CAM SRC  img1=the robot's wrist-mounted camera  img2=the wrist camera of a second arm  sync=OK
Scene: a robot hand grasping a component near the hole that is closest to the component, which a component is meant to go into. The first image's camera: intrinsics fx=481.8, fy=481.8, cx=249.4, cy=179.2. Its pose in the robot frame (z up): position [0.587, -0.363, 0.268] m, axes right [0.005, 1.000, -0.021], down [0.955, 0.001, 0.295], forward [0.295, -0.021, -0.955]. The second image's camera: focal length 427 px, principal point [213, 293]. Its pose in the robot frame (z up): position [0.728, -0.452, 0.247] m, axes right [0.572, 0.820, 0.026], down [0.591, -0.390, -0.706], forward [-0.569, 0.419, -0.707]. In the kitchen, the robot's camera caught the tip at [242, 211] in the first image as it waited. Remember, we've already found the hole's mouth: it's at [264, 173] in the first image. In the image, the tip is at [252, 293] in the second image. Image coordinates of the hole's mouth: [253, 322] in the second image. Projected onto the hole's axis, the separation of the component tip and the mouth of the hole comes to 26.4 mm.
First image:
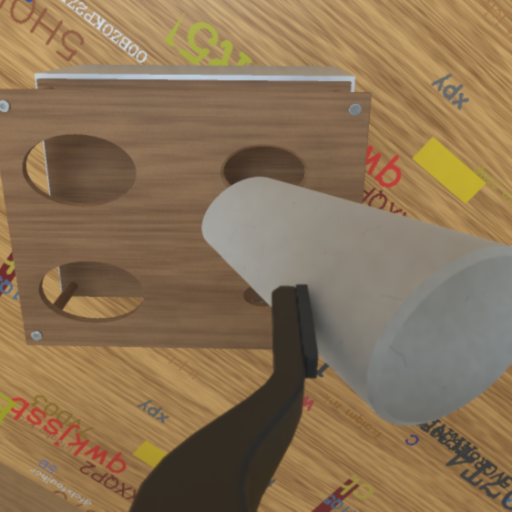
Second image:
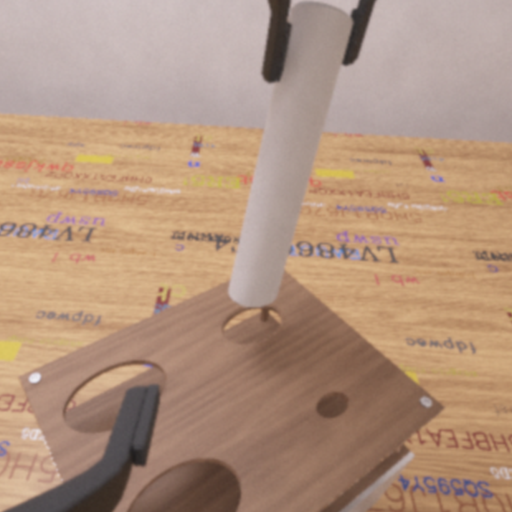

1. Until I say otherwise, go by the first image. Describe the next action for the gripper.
Swing the component's back end 18.4° left and 11.9° farther from the camera, pivoting on its tip. Roll it 31.0° clockwise, as seen from its back end. Move the component 7 mm right and 5 mm closer to the camera. Then slide it straight in.
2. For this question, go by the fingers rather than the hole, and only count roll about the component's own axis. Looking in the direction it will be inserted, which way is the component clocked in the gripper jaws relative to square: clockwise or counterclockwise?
Counterclockwise
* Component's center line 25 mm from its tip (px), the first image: [269, 227]
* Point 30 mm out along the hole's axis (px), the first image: [265, 201]
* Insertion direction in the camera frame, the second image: [-0.03, 0.71, 0.71]
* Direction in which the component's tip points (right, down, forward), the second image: [-0.18, 0.89, 0.42]
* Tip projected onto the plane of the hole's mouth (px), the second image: [247, 336]
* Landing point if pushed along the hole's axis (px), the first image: [244, 185]
